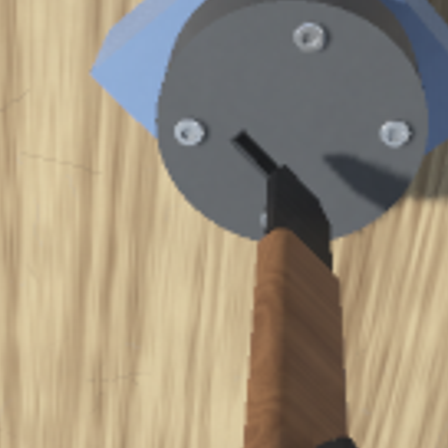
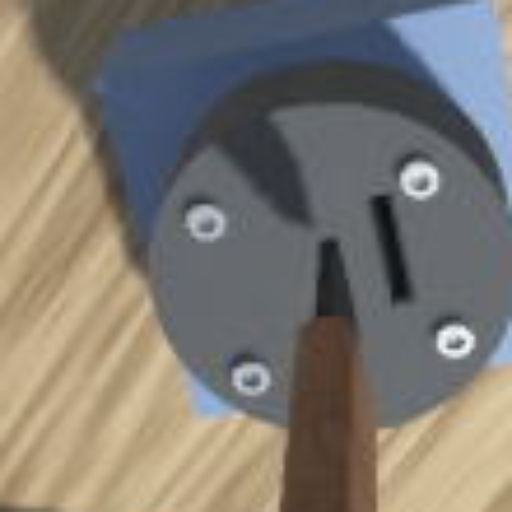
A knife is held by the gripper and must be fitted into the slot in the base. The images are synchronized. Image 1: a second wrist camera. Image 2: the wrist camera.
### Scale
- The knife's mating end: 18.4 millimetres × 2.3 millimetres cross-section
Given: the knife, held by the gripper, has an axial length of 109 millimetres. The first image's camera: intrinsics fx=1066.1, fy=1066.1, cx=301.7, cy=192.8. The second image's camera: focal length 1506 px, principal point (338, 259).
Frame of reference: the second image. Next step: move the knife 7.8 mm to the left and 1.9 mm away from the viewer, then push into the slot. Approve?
No. That move goes the wrong way. Shift the knife 7.8 mm to the right and 1.9 mm away from the viewer. Then guide it straight in.

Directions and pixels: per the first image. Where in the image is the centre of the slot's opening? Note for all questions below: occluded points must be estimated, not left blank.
(266, 165)

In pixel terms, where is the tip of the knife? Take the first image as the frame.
(299, 183)

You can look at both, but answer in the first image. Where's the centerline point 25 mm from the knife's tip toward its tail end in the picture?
(299, 243)

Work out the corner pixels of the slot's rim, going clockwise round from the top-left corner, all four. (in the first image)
(233, 141), (244, 133), (298, 189), (288, 197)

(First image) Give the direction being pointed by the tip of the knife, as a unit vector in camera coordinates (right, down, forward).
[0.00, -0.49, 0.87]

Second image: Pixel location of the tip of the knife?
(341, 269)

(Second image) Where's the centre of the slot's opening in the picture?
(389, 249)

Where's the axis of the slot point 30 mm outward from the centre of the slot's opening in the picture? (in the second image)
(391, 336)

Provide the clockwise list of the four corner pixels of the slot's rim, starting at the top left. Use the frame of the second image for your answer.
(367, 199), (387, 195), (411, 298), (392, 302)

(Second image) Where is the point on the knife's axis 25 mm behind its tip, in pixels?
(338, 346)

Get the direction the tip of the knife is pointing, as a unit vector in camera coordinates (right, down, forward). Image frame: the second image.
[0.02, -0.44, 0.90]

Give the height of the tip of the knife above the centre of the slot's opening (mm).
11.6

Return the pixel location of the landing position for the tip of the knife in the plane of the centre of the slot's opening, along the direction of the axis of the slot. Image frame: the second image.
(343, 238)

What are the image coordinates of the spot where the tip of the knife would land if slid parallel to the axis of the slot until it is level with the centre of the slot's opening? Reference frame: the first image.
(300, 158)

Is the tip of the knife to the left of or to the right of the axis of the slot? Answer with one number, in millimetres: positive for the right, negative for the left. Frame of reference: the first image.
7.7

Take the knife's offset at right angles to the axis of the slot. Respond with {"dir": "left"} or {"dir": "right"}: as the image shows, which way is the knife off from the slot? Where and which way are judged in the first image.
{"dir": "right"}
